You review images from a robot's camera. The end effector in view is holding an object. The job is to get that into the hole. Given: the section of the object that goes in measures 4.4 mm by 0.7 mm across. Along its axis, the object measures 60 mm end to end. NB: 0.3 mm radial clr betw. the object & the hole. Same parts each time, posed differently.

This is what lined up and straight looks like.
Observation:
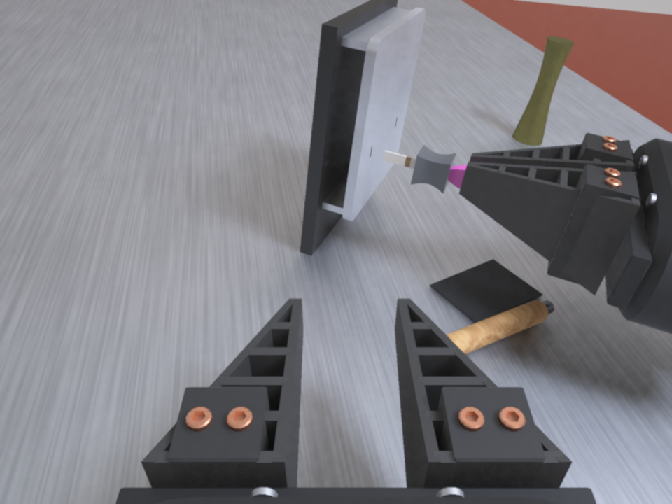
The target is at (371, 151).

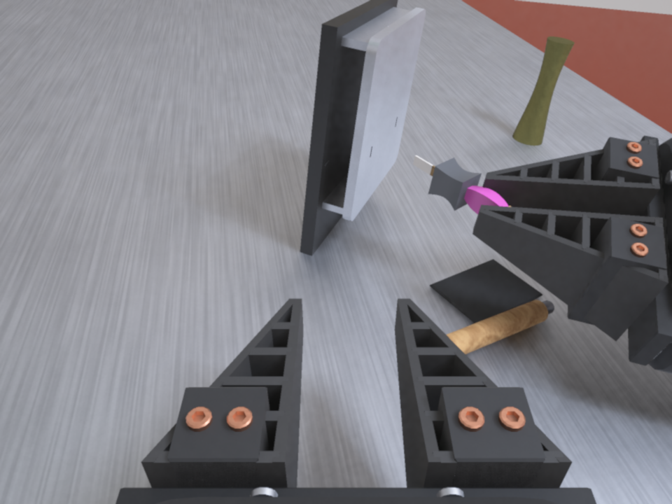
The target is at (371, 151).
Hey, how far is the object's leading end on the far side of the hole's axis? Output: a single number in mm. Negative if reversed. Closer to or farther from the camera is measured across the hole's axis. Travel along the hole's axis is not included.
3.6

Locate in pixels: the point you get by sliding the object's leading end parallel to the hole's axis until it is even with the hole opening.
(373, 148)

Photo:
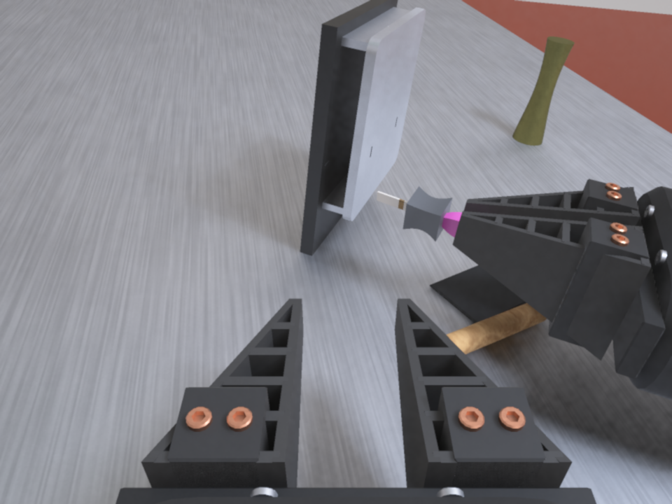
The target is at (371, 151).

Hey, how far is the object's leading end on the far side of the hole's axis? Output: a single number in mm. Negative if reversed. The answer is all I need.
-12.7

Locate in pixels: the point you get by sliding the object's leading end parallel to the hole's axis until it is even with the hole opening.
(353, 188)

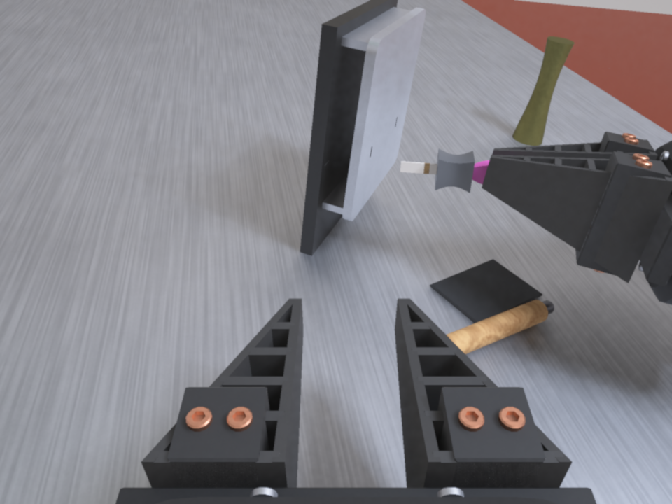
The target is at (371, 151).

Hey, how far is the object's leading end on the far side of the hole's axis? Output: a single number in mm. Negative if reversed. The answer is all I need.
-4.6

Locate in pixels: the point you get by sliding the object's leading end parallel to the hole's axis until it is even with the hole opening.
(367, 157)
